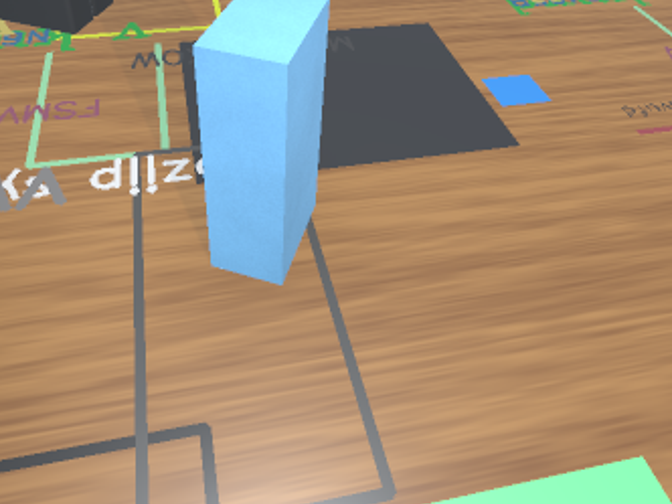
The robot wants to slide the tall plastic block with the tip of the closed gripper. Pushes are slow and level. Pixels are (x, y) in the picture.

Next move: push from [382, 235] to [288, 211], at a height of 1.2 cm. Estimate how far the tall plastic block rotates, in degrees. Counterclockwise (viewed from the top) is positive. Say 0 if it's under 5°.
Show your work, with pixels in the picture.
In the picture, it goes mostly left.
The center of mass is at [266, 140]. Projected to the push's height, it's at [266, 206].
The push's line passes through the center of mass.
Pushing left, through the center of mass, slides it with almost no turn.
Answer: 0
